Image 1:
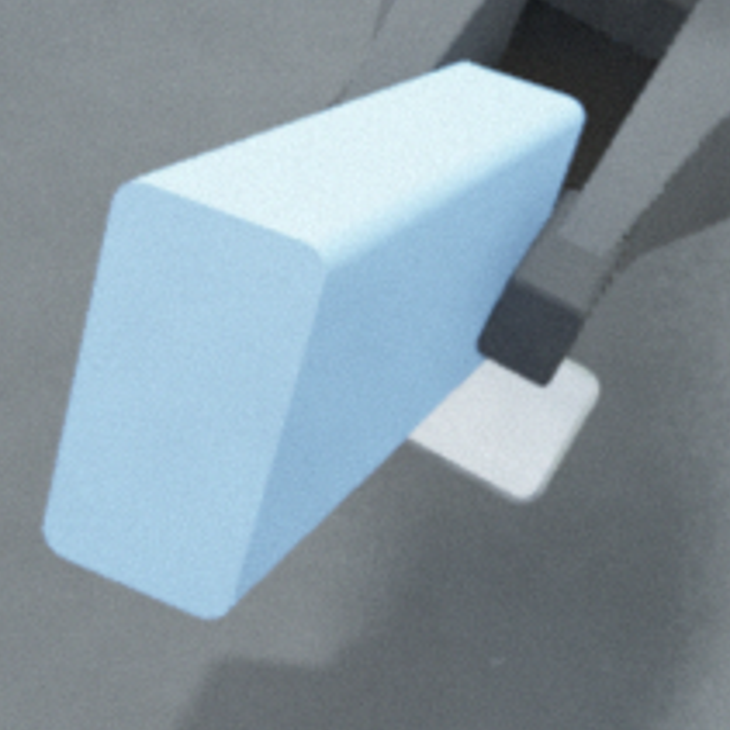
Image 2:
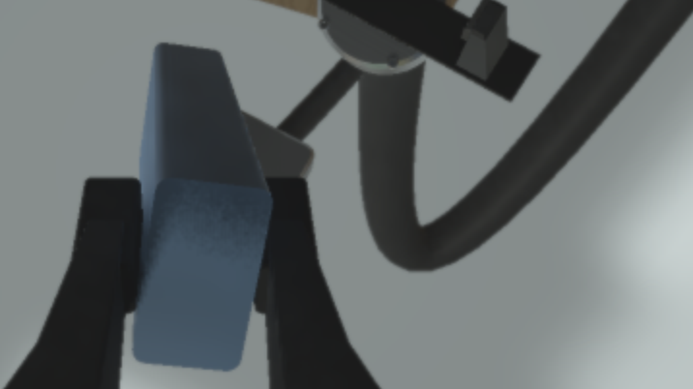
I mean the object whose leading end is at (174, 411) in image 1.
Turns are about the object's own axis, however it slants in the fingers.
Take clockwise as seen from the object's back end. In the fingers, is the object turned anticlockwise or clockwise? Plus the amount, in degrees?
clockwise, 9°
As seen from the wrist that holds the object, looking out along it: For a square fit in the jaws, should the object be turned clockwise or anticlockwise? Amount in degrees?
anticlockwise, 9°
